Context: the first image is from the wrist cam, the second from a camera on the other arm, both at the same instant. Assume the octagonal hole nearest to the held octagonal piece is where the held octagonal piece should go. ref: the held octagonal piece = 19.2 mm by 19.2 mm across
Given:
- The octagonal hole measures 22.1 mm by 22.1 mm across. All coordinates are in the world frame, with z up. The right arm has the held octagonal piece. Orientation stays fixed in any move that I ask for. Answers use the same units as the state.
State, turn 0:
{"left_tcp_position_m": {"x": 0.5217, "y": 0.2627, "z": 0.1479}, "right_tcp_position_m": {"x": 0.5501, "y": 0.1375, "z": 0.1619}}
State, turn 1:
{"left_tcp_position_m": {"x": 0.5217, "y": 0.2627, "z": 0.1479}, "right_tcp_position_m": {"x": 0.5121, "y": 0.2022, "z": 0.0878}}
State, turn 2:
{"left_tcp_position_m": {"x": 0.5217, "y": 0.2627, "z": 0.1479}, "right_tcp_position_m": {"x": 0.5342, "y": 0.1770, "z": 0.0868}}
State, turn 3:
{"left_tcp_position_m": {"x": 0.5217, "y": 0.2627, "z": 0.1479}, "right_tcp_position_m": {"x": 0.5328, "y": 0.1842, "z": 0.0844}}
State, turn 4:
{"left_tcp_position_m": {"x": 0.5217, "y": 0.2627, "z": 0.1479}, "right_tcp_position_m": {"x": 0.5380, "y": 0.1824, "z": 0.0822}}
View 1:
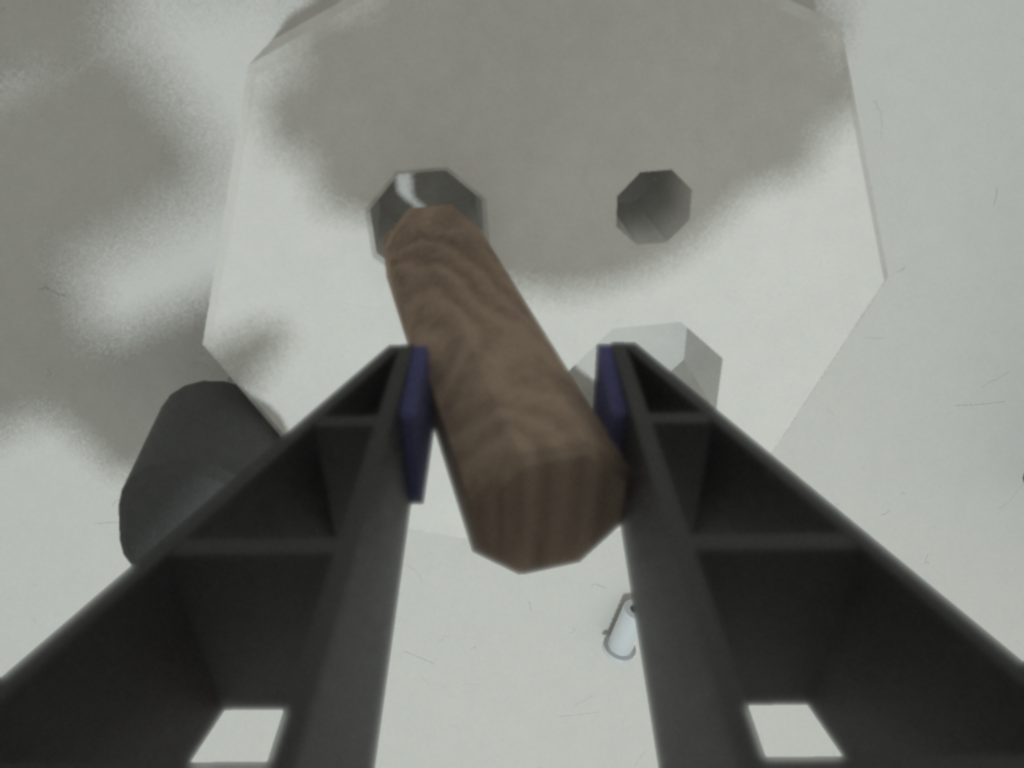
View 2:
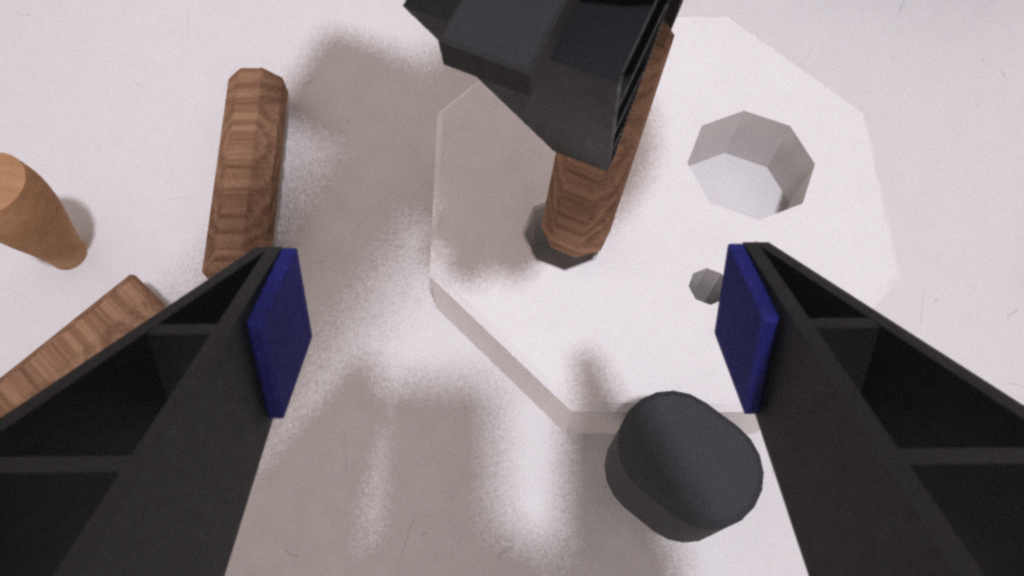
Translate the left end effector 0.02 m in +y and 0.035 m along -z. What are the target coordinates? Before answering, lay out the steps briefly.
Now at {"x": 0.5217, "y": 0.2627, "z": 0.1479}
Move by {"x": 0.0000, "y": 0.0200, "z": -0.0350}
x: 0.5217 + 0.0000 = 0.5217
y: 0.2627 + 0.0200 = 0.2827
z: 0.1479 - 0.0350 = 0.1129
=> {"x": 0.5217, "y": 0.2827, "z": 0.1129}
